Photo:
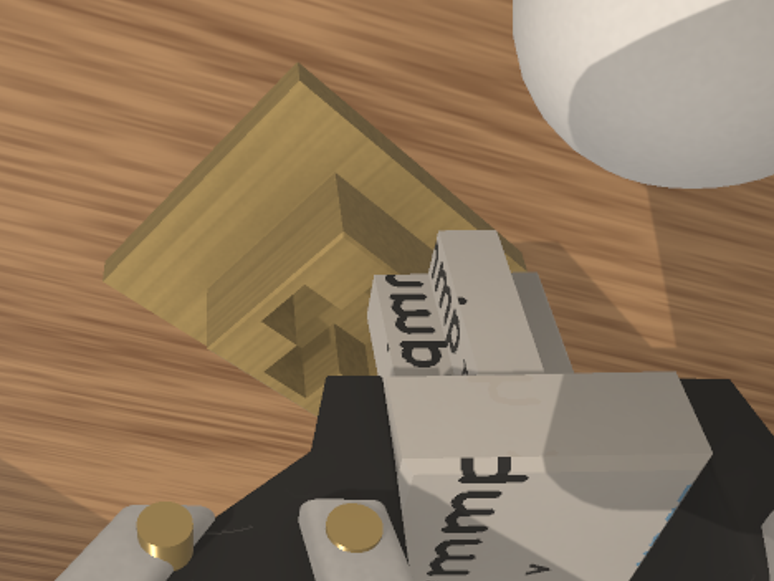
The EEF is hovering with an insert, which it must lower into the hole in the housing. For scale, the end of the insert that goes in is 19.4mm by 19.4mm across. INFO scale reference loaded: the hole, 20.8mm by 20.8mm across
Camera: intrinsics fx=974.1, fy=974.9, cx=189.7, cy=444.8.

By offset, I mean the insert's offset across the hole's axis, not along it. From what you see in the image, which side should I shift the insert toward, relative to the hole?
The left

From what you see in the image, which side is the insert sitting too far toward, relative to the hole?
The right

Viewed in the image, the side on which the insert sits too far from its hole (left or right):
Right

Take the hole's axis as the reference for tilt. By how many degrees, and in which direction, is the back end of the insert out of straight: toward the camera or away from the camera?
2°, away from the camera

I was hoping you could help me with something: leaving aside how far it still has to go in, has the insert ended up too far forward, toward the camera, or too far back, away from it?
forward

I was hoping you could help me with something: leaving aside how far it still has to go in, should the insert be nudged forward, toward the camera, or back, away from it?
back

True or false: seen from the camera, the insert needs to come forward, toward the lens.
False

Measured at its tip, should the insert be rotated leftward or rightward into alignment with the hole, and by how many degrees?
Rightward, 2°

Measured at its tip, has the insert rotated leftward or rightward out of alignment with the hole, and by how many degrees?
Leftward, 2°

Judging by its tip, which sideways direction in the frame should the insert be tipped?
Right
